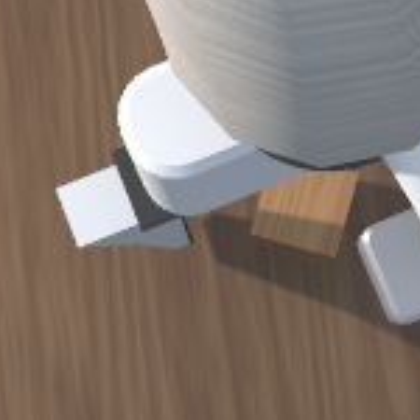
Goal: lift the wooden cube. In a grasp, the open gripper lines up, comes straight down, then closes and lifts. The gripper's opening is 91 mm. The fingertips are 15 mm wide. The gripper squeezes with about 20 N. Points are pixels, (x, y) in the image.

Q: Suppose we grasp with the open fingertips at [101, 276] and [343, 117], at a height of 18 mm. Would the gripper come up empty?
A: Yes
